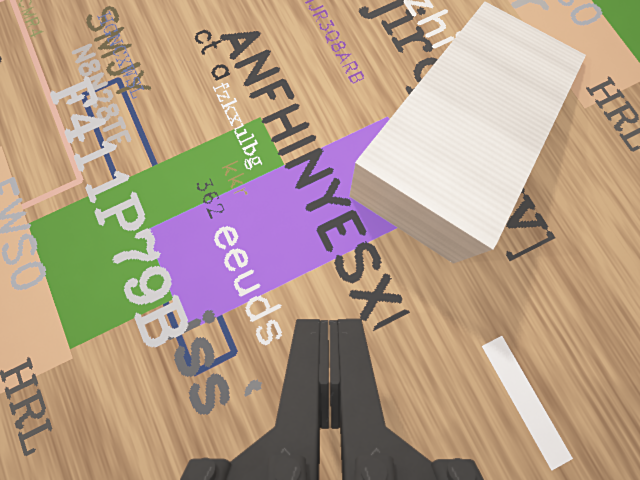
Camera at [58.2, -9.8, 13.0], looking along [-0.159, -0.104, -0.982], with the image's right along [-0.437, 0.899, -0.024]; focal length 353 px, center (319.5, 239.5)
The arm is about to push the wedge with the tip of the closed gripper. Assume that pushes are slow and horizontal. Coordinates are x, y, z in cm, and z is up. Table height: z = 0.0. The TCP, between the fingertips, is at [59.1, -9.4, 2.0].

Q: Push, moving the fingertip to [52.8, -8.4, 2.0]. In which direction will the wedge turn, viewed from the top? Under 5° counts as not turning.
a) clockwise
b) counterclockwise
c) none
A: c

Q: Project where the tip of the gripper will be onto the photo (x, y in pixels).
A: [440, 176]

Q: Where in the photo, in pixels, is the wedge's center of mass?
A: [460, 140]
